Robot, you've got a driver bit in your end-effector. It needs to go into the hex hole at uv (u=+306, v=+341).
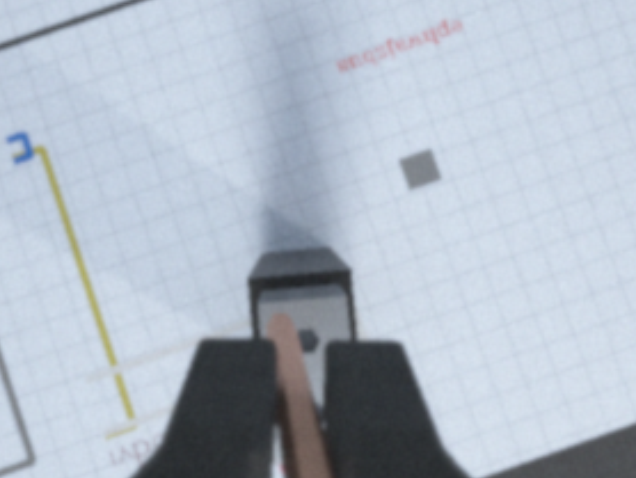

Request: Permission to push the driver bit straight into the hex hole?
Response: Not yet. Tilt the driver bit's back end 3 deg to the left and 4 deg toward the top of the picture, pivoting on its tip. Twist it 6 deg anticlockwise, as seen from its back end. Move the driver bit 5.2 mm to the right and 8.0 mm toward the bottom of the picture. Then slide it straight in.
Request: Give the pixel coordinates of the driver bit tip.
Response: (280, 326)
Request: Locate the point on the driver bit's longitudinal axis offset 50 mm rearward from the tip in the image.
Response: (298, 421)
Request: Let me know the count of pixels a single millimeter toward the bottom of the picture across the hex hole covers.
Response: 4.7
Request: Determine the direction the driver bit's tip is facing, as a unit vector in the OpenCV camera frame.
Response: [-0.05, -0.02, 1.00]
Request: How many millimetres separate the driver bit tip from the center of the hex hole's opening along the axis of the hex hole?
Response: Can't tell exactly from nearly end-on: about 22 to 41 mm. A look from the side would help.
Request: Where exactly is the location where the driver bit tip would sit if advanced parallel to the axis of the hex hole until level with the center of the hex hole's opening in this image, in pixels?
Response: (282, 303)
